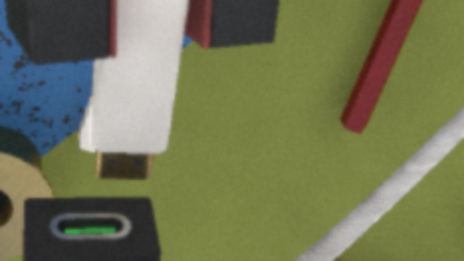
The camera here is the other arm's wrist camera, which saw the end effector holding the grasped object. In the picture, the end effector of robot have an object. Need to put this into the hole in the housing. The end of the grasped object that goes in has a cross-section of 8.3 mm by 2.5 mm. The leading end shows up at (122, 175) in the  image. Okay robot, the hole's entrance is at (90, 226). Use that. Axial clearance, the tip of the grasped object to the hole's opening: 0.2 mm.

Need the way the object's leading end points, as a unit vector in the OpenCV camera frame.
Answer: [-0.10, 0.88, 0.46]
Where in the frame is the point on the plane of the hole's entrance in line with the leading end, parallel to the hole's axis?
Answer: (122, 176)
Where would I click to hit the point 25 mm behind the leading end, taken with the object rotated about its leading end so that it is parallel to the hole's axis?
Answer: (135, 22)
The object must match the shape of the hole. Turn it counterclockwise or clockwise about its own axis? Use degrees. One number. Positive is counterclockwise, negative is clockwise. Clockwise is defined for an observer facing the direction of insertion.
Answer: 1.7
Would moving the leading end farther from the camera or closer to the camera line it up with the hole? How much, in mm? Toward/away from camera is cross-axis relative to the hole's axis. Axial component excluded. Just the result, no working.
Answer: Closer, 11.1 mm
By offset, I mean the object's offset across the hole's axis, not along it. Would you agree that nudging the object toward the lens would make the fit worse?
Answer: No
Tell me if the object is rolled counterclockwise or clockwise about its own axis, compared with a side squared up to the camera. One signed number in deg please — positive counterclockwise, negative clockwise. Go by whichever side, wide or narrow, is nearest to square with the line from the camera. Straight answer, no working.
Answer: 7.8
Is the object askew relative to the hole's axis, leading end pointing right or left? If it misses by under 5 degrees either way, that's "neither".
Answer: neither
